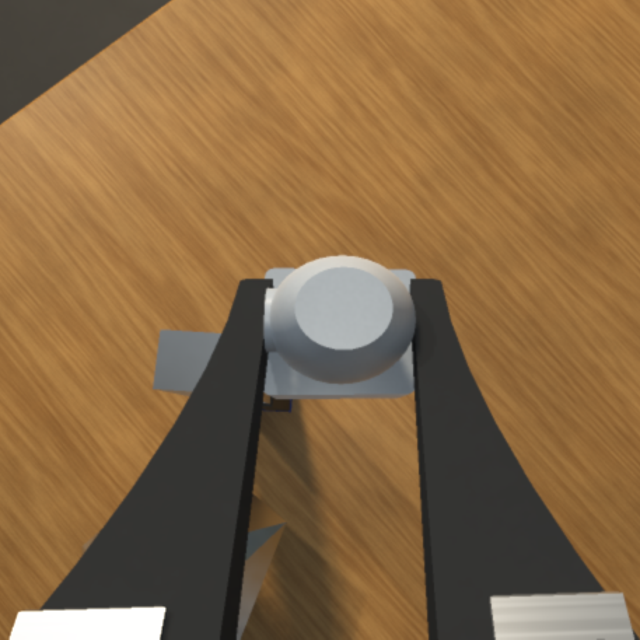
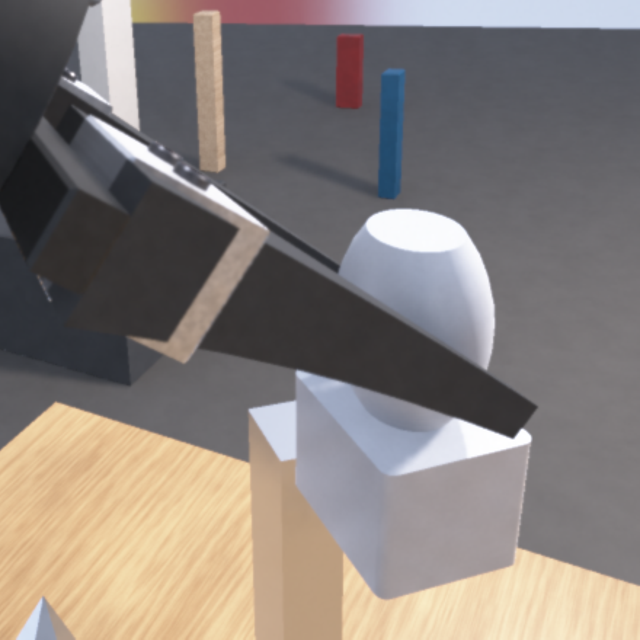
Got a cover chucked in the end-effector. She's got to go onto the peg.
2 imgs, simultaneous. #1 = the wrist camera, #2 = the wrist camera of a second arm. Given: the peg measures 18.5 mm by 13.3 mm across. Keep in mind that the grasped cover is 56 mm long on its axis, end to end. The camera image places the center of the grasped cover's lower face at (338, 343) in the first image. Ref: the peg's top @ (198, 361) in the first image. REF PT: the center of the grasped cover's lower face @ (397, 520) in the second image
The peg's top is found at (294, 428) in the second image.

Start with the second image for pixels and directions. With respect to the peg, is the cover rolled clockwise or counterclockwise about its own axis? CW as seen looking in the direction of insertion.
counterclockwise
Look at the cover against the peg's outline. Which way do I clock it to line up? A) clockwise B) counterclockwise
A
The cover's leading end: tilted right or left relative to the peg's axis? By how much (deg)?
left, 1°
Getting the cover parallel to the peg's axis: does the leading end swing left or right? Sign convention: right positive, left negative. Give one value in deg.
1
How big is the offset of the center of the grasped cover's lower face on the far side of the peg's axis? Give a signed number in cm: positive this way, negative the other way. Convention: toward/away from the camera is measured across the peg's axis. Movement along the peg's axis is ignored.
-2.53
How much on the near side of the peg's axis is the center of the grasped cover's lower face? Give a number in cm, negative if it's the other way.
2.53
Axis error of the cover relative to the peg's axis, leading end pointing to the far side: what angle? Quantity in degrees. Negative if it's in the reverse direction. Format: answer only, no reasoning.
2
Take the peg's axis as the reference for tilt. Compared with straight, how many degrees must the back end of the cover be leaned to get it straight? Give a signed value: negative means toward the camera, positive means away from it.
+2°
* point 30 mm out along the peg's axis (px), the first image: (167, 348)
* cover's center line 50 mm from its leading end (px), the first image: (343, 312)
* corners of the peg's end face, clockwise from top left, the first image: (160, 329), (243, 334), (237, 394), (152, 389)
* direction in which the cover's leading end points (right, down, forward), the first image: [-0.12, 0.20, 0.97]
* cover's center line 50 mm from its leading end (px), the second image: (413, 263)
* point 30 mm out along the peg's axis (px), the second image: (293, 298)
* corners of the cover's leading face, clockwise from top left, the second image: (291, 481), (411, 451), (519, 565), (379, 603)
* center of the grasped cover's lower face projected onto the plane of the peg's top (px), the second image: (397, 523)
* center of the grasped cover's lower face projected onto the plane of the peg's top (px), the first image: (338, 343)
